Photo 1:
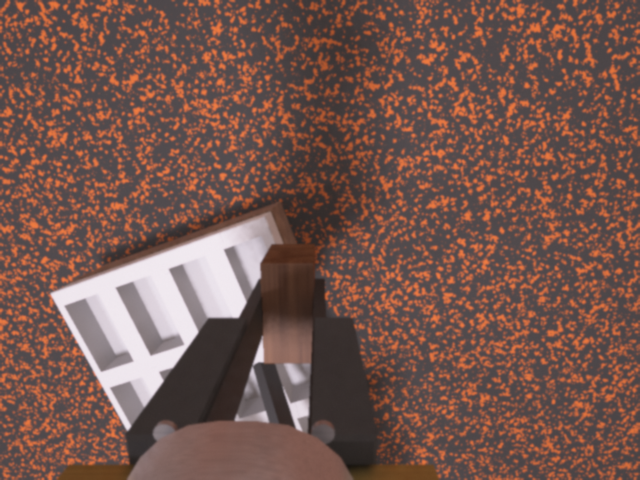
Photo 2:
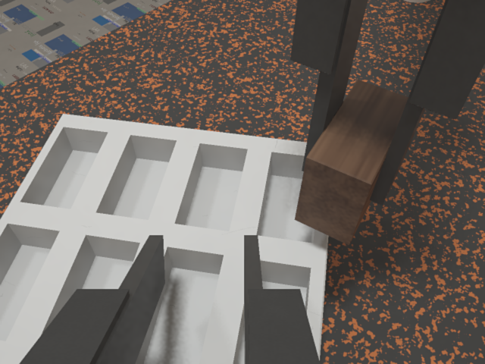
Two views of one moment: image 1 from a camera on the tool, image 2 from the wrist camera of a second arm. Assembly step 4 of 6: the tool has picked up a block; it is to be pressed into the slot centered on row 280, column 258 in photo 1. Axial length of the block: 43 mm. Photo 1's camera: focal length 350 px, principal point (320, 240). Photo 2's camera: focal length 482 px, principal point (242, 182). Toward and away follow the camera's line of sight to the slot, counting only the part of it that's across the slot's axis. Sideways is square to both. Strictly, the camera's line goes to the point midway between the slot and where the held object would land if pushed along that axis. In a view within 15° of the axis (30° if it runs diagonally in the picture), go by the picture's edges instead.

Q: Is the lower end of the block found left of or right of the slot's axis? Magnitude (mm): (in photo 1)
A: 22.8 mm right
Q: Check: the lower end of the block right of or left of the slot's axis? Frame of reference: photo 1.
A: Right
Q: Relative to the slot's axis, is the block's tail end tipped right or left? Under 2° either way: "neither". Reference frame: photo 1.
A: neither
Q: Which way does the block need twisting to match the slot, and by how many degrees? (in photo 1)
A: Counterclockwise, 20°
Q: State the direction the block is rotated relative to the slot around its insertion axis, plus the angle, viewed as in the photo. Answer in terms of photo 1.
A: clockwise, 20°
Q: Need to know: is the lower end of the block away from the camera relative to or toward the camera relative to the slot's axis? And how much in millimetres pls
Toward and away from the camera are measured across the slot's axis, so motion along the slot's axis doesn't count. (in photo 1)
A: 12.6 mm toward
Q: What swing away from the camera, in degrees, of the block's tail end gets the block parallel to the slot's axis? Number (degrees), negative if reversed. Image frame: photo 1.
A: +1
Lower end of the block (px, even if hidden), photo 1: (294, 286)
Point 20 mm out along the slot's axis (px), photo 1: (251, 291)
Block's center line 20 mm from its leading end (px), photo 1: (291, 298)
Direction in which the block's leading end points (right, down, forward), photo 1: [0.00, -0.22, 0.98]
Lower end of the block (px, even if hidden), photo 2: (344, 191)
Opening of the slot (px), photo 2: (290, 194)
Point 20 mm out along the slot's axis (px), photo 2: (293, 168)
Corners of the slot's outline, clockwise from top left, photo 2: (271, 151), (321, 157), (313, 243), (256, 235)
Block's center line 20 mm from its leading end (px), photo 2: (352, 163)
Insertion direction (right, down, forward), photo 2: [0.01, 0.63, 0.77]
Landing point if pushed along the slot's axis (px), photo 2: (339, 211)
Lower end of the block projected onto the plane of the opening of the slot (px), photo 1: (296, 277)
